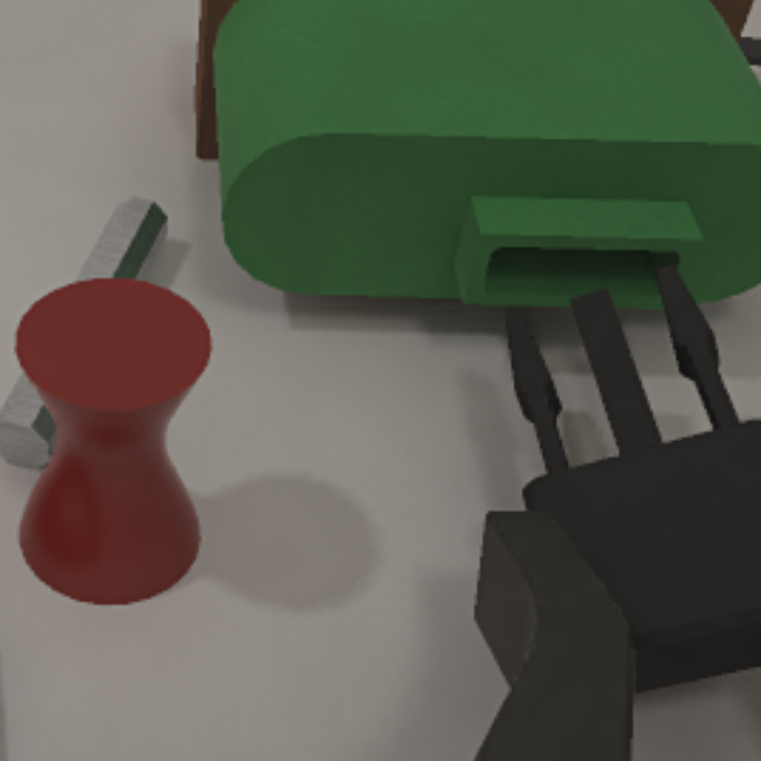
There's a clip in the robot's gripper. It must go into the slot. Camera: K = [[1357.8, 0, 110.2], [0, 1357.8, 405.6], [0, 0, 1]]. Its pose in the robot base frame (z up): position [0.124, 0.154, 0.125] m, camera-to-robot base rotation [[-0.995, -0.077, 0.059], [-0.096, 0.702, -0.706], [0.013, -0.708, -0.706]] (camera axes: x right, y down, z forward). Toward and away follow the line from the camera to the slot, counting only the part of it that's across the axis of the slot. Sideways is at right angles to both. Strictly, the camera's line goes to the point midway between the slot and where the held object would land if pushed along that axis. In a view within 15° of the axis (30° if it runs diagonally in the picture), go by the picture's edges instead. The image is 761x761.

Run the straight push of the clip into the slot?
No. Turn the clip 26.1 degrees clockwise, as seen from its rear end. Then guide it straight in.

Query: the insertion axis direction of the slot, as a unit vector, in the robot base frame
[0.07, -1.00, 0.00]

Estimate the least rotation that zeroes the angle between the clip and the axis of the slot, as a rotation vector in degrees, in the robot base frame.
[0, 0, 0]

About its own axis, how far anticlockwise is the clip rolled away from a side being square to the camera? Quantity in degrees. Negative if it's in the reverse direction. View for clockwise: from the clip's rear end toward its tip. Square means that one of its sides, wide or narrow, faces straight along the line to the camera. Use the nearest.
-1.7

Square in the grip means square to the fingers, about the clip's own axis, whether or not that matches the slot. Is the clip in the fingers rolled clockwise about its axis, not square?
No

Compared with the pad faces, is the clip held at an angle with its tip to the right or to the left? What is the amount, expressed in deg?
0.0 degrees

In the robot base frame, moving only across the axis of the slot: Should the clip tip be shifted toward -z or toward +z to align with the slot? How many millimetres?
0.0 mm

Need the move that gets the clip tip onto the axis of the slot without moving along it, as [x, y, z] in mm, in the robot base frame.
[0.0, 0.0, 0.0]

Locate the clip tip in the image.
(592, 309)

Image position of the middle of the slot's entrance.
(580, 272)

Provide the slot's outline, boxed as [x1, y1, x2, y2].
[480, 246, 683, 298]

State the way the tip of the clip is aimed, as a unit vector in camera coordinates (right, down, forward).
[0.03, -0.71, 0.71]

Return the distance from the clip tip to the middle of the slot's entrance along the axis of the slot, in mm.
6.9

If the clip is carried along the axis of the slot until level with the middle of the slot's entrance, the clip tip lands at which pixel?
(580, 272)

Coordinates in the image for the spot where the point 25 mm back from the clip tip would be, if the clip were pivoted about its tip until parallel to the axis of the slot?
(644, 460)

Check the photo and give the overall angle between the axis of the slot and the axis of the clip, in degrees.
0.0
